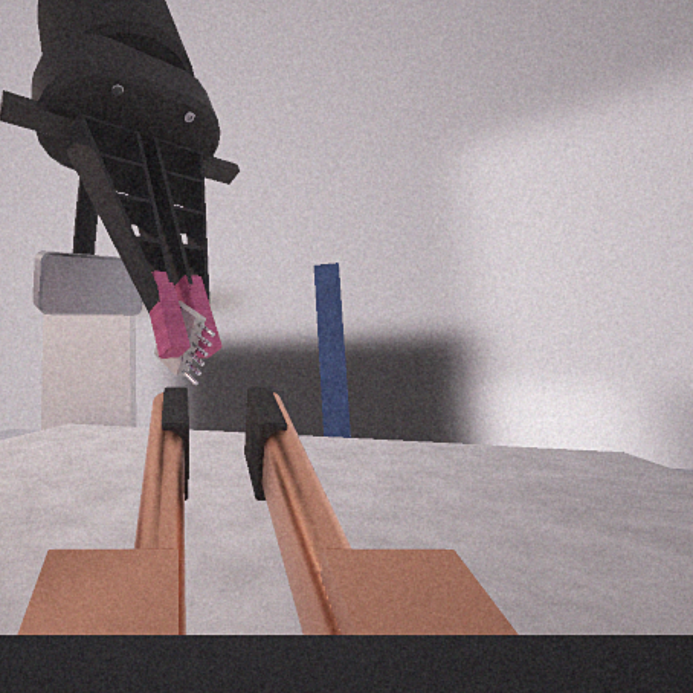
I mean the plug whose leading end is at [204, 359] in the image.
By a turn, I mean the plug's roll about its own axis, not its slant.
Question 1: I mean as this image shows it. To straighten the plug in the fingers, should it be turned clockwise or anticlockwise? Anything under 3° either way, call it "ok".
Anticlockwise
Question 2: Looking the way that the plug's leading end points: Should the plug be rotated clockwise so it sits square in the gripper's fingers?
Yes
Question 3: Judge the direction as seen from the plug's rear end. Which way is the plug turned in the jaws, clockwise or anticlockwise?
Anticlockwise
